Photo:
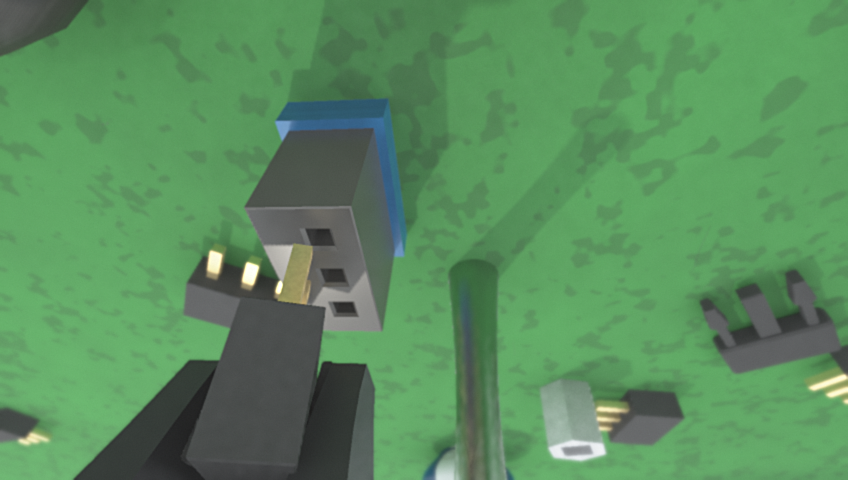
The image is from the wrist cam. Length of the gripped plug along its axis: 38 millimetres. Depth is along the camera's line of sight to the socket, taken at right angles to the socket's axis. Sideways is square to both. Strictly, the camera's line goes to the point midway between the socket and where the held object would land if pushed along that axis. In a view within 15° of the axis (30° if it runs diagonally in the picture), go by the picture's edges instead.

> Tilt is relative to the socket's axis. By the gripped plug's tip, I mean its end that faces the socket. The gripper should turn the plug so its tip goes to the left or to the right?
So the tip goes to the right.
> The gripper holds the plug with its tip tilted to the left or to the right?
The tip is tilted to the left.
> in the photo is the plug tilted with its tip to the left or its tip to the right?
left
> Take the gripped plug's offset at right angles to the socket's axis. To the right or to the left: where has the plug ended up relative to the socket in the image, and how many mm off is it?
To the left, 6.0 mm
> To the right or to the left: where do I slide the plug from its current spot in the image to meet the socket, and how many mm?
To the right, 6.0 mm
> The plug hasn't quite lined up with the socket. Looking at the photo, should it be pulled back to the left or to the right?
It should be pulled back to the right.
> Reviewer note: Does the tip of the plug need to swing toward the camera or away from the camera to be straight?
The tip needs to swing 4° away from the camera.
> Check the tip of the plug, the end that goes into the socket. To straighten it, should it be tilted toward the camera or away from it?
Away from it
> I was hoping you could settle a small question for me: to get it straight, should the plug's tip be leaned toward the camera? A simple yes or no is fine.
No
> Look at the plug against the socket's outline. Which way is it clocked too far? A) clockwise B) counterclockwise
A
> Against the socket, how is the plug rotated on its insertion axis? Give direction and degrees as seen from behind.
Clockwise 18°
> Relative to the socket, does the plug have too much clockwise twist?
Yes.
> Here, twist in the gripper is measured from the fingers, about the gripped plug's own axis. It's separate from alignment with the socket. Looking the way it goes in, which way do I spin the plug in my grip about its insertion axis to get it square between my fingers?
Counterclockwise
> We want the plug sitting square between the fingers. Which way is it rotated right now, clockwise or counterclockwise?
Right now it's rotated clockwise, by 18°.
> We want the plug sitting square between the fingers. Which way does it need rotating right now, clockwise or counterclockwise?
It needs rotating counterclockwise, by 18°.
